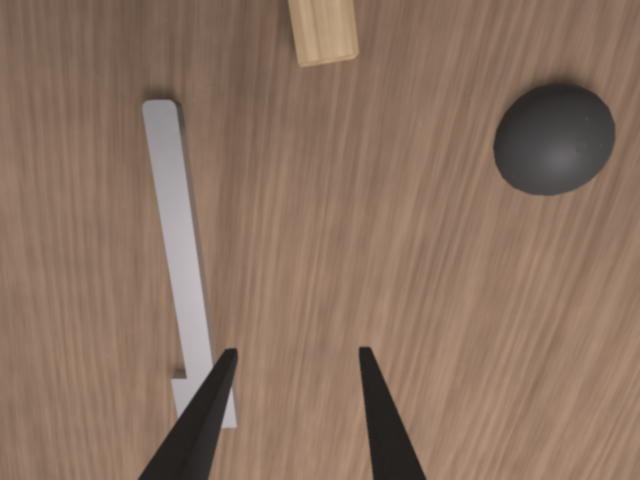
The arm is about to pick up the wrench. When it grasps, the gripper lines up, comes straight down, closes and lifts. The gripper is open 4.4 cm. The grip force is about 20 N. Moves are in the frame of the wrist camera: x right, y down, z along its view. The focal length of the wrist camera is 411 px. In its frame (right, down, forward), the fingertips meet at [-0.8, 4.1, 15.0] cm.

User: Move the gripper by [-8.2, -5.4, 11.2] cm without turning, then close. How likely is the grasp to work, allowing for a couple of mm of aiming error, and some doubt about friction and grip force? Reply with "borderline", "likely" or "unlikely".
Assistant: borderline

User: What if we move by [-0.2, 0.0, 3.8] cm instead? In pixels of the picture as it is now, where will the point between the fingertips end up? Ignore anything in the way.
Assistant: [299, 330]

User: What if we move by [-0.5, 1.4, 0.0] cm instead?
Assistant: [285, 392]

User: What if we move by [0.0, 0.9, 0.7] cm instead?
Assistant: [299, 370]

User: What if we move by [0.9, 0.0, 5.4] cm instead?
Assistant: [322, 322]
